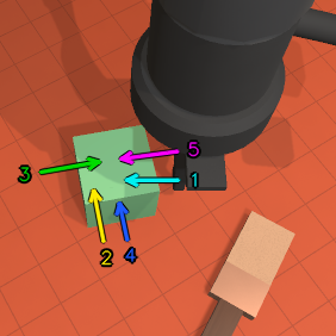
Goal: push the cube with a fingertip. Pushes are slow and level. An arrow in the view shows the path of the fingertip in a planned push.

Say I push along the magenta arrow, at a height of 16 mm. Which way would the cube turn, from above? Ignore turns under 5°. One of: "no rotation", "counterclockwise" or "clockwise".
counterclockwise
